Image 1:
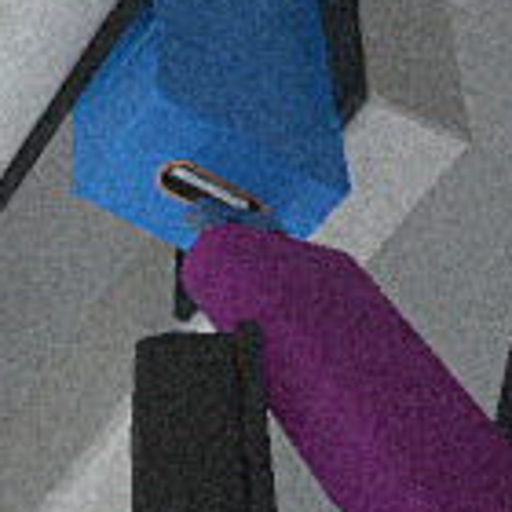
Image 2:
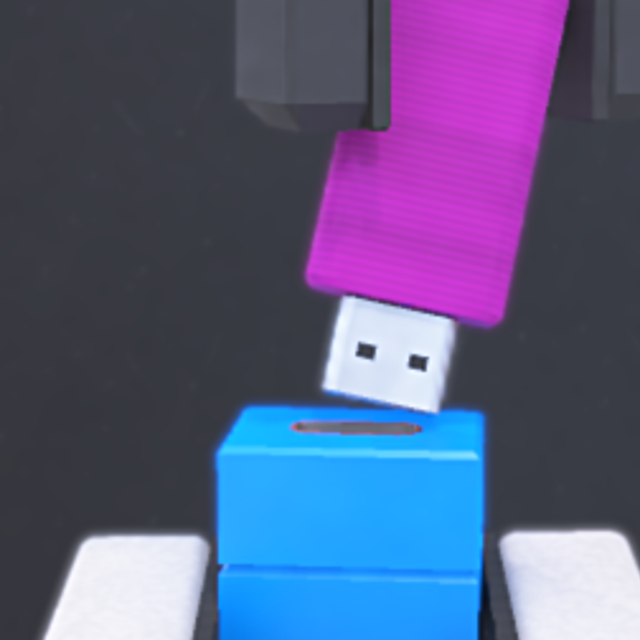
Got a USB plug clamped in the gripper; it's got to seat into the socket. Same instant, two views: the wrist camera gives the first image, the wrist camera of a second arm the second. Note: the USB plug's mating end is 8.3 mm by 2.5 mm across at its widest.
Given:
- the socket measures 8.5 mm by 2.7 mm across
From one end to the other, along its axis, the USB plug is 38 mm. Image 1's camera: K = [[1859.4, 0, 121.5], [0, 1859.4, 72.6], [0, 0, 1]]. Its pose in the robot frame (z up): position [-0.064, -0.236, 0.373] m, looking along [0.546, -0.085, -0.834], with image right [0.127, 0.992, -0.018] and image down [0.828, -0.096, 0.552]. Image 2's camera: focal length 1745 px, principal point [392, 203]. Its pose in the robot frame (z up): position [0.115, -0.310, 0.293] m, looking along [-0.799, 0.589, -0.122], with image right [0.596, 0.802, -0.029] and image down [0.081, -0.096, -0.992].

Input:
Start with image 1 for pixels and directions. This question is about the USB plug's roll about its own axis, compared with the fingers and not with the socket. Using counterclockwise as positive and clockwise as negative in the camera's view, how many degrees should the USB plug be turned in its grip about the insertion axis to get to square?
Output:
+23°
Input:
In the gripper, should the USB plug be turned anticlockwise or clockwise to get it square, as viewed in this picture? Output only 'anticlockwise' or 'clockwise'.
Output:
anticlockwise
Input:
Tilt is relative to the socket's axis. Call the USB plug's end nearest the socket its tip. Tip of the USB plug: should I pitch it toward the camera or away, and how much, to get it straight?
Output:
Toward, 6°
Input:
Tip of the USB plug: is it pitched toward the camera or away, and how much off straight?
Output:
Away, 6°
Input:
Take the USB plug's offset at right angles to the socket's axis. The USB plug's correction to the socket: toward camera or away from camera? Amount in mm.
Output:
Toward camera, 1 mm.
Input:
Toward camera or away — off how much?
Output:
1 mm away from the camera.
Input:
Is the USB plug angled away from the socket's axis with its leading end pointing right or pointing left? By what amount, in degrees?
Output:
19° left
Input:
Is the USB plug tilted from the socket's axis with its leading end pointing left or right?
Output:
Left
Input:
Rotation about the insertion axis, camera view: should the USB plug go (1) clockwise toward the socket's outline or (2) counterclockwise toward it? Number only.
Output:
1
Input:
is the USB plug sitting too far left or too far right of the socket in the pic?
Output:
too far right
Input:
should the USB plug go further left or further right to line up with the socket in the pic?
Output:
further left
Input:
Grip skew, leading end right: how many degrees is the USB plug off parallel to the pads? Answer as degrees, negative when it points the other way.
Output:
-18
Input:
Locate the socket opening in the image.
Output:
[211, 195]
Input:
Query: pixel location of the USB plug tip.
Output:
[231, 219]
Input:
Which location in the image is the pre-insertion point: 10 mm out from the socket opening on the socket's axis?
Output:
[218, 285]
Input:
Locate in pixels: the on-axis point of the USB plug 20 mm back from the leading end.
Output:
[347, 372]
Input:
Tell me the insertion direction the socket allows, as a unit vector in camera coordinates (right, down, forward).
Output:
[-0.01, -0.57, 0.82]
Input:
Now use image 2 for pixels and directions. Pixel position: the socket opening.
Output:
[356, 428]
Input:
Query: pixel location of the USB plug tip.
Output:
[380, 404]
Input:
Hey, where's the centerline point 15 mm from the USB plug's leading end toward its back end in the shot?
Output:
[425, 195]
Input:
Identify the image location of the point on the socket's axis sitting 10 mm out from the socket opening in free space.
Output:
[356, 286]
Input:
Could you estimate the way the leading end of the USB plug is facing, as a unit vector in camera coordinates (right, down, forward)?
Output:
[-0.21, 0.97, -0.15]
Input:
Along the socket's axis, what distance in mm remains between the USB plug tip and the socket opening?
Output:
2 mm
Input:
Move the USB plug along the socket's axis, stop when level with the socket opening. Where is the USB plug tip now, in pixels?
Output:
[380, 428]
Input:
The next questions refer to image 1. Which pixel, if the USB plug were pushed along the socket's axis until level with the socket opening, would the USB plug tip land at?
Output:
[229, 205]
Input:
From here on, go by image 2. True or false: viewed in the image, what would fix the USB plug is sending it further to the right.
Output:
False
